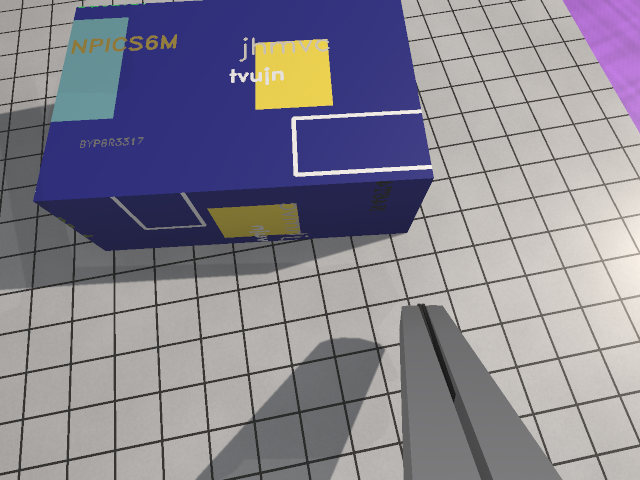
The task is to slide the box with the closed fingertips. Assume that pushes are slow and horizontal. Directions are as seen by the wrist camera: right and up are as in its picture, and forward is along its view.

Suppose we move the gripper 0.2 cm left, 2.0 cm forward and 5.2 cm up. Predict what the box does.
It slides, and turns counterclockwise by about 15° (seen from above).
